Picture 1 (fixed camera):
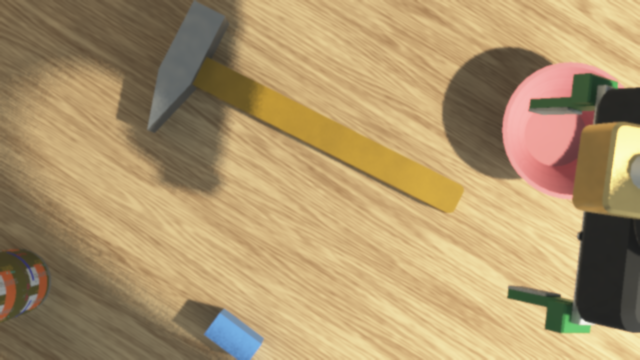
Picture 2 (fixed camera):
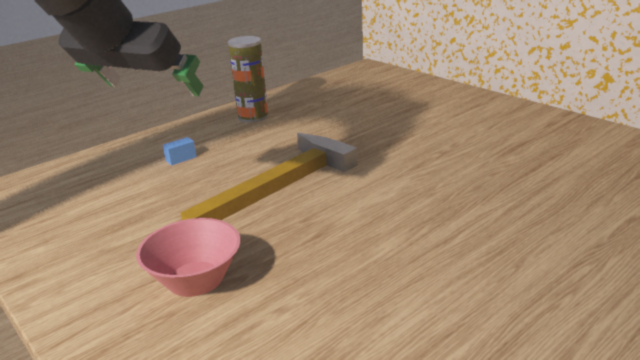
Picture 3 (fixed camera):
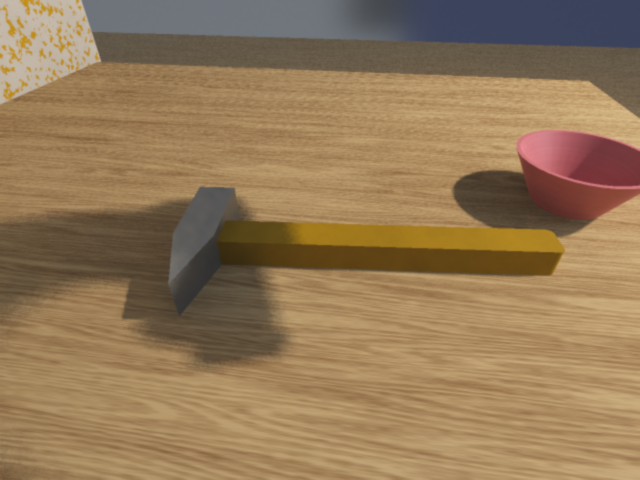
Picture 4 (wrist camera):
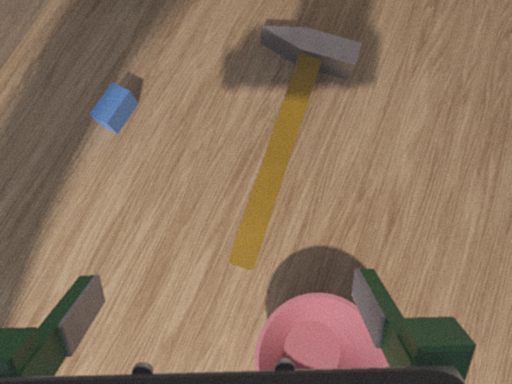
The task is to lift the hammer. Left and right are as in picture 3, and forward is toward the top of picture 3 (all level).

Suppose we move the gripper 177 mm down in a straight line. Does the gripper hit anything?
Yes.
